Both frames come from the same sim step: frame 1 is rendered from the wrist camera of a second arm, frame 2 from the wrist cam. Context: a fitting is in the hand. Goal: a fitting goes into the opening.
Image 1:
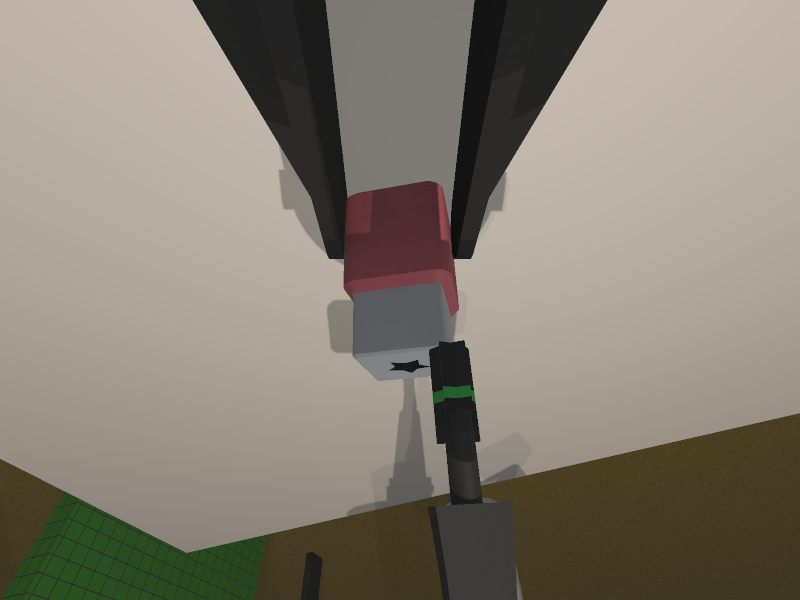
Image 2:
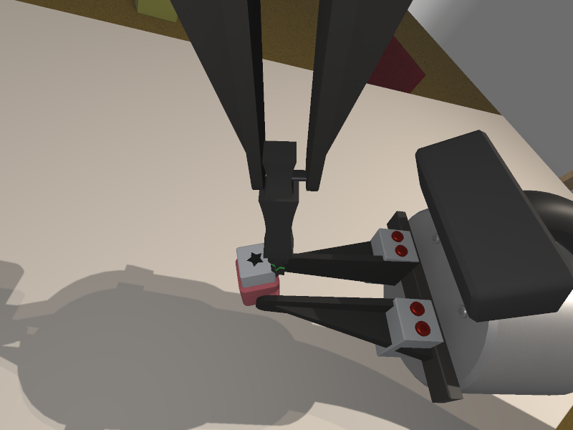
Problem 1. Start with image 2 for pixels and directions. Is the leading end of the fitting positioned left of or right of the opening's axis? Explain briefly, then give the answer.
Tip at (278, 271), opening at (255, 258)
Gap along the axis ≈ 0.2 mm
Pushed straight in, it lands at (278, 271)
Its miss has a component of 22.0 px right
Scale that way ≈ 2.63 px/mm
Offset = 22.0 / 2.63 = 8.4 mm
=> right
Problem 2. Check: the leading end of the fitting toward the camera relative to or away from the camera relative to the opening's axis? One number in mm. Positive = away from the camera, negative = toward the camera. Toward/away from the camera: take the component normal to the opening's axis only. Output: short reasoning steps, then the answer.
Image 2: tip at (278, 271), opening at (255, 258)
Image 1: tip at (449, 346), opening at (407, 366)
Let g be the gap along the axis, d the offset away from image 2's camera, and s the offset to the right in image 2
s ≈ 8.4 mm
In image 2 it looks -5.8 mm out along the axis: 0.47 g + 0.88 d - 0.07 s = -5.8
In image 1 it looks -2.4 mm out along the axis: 0.96 g + 0.02 d - 0.29 s = -2.4
Solving: g = 0.2 mm, d = -6.0 mm
=> -6.0
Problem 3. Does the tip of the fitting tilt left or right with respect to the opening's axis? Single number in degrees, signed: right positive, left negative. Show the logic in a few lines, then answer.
Tip at (278, 271)
50 mm back along its center line: (279, 184)
If it were straight, that would be at (278, 182)
The difference has a component of 0.7 px right
At about 4.14 px/mm, that's 0.7 / 4.14 = 0.2 mm
Its back end leans asin(0.2 / 50) = 0° that way
=> 0
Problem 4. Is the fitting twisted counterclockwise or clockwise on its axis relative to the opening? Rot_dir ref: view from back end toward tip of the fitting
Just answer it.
clockwise
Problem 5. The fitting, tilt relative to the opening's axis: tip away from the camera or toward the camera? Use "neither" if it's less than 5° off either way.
neither
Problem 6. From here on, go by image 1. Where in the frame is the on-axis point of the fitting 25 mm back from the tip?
(474, 574)
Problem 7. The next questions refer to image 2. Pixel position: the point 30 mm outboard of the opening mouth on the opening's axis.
(249, 213)
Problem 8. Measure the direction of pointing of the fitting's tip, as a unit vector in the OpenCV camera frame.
[-0.03, 0.57, 0.82]
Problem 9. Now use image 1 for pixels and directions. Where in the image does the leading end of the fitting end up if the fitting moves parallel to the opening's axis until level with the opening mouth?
(449, 345)
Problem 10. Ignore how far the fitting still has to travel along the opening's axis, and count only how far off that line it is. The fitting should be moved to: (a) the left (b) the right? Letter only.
a
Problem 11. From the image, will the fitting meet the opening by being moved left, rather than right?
Yes
